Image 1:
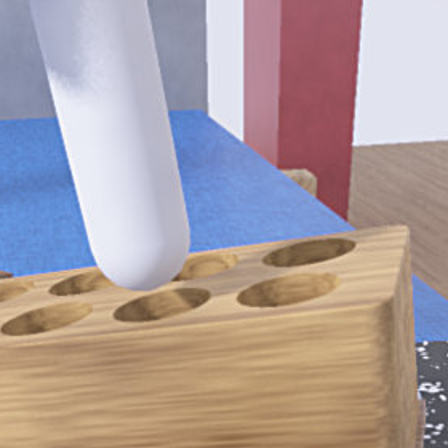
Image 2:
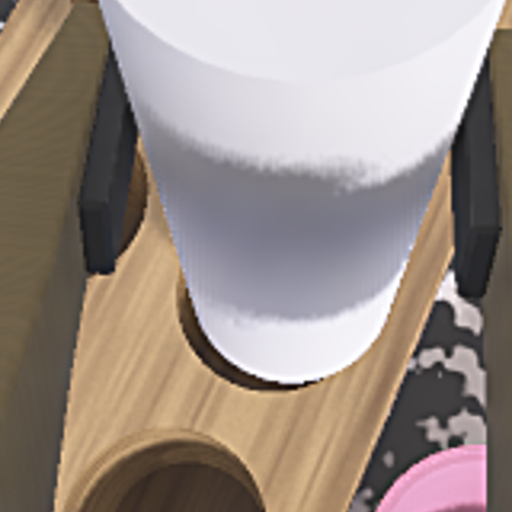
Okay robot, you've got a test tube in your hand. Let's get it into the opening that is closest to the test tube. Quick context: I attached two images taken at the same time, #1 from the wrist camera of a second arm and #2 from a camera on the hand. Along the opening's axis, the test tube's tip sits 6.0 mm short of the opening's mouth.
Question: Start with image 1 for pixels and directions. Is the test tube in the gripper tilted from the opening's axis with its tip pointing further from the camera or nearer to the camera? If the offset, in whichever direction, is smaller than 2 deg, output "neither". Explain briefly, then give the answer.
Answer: If it were straight, the test tube would be seen about 76° from end-on
It's seen about 77° from end-on
Its back end leans 77 - 76 = 1° further from the camera, so its tip points nearer to the camera
So: neither

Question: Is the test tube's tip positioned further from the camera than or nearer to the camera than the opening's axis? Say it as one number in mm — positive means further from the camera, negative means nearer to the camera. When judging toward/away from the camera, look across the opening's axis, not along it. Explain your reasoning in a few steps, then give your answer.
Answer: Tip at [151, 288], opening at [161, 304]
Gap along the axis ≈ 6.0 mm
Pushed straight in, it lands at [155, 308]
Its miss has a component of 2.6 px nearer to the camera
Scale that way ≈ 0.91 px/mm
Offset = 2.6 / 0.91 = 2.9 mm
So: -2.9
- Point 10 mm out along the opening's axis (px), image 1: [154, 270]
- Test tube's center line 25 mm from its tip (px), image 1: [131, 196]
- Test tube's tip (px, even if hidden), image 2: [291, 299]
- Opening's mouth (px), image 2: [273, 292]
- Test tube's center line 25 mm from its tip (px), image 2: [292, 260]
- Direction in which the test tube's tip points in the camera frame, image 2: [-0.01, 0.38, 0.92]
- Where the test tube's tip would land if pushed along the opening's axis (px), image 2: [290, 307]
